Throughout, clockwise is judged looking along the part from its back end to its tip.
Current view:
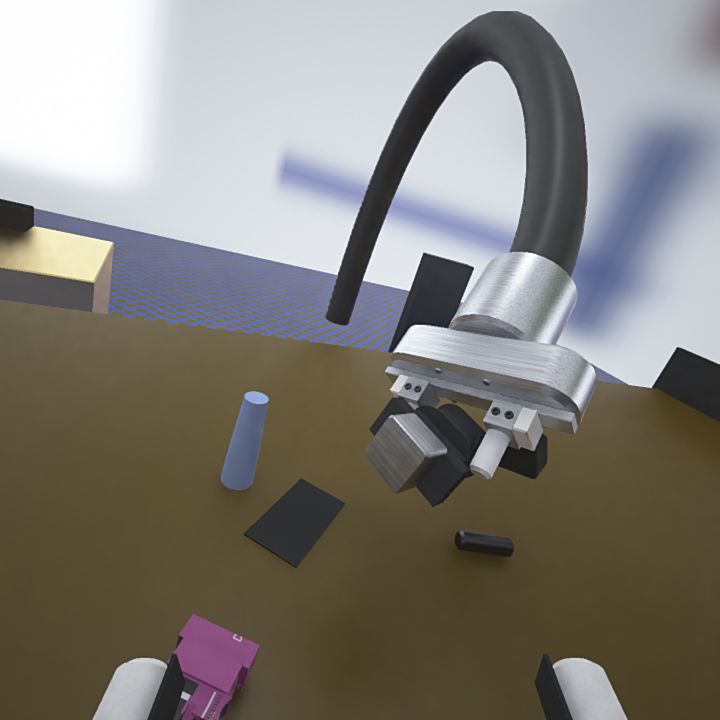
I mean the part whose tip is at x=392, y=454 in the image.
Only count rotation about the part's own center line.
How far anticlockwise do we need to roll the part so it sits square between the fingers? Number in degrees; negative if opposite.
-29
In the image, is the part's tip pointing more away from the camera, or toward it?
toward
